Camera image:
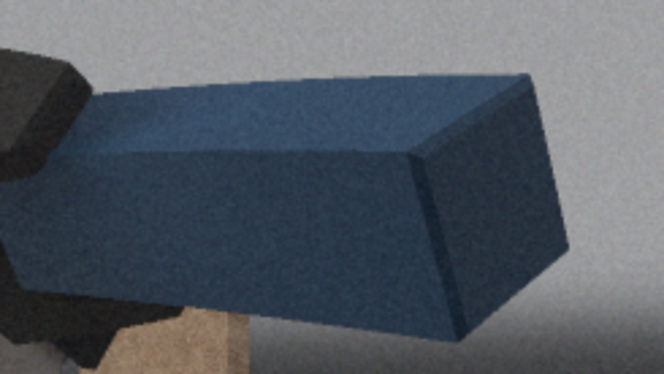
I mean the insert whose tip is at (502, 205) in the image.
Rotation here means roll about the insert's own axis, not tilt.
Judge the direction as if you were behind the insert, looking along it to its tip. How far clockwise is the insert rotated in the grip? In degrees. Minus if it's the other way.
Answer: -25.2
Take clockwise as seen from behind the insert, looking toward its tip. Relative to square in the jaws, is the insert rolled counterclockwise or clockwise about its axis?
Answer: Counterclockwise
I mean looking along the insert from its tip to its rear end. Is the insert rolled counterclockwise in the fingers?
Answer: No
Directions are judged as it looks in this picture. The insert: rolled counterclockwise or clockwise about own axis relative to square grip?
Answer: Clockwise
